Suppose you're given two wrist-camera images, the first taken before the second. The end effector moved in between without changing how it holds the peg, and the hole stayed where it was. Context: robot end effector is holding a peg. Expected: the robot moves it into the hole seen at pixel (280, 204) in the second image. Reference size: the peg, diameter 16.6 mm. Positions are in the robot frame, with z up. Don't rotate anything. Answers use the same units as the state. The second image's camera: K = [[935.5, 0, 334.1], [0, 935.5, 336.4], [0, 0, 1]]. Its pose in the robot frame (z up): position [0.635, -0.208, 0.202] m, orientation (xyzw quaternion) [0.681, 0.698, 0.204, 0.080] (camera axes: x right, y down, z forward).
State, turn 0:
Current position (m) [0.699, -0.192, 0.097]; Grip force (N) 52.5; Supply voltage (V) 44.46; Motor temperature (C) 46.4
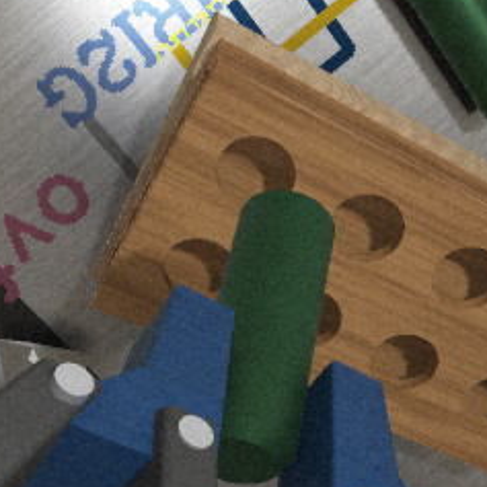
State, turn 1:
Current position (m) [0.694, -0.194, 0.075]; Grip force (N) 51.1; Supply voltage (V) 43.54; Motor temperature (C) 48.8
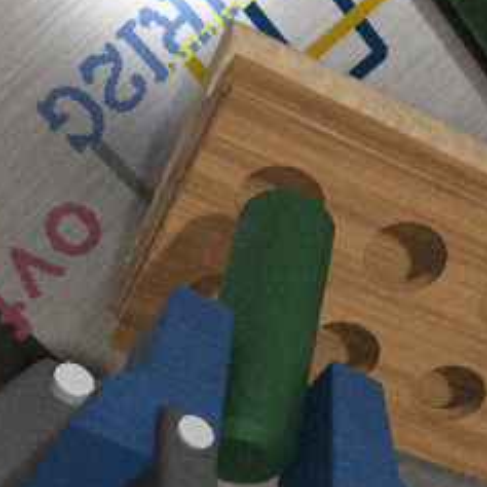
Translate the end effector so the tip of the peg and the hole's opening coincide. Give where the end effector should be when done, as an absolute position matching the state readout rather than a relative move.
[0.697, -0.193, 0.057]
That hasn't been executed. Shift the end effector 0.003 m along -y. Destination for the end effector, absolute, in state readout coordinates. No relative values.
[0.694, -0.197, 0.075]
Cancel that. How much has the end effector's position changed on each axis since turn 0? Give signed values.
[-0.005, -0.002, -0.022]
